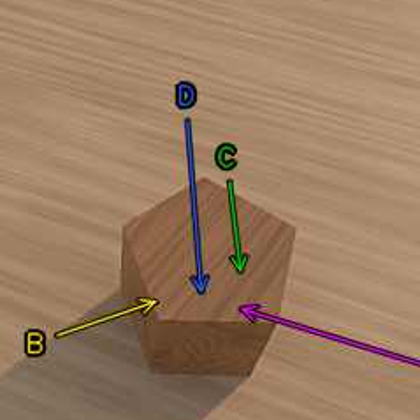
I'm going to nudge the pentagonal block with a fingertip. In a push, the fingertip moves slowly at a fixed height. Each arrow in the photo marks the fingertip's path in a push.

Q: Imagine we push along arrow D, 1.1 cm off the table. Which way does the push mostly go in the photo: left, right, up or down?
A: down

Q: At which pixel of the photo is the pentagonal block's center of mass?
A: (202, 283)

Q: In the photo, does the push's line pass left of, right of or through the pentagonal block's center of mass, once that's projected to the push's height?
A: Through it

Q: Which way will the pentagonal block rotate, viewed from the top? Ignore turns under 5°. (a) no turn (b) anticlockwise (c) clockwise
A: a
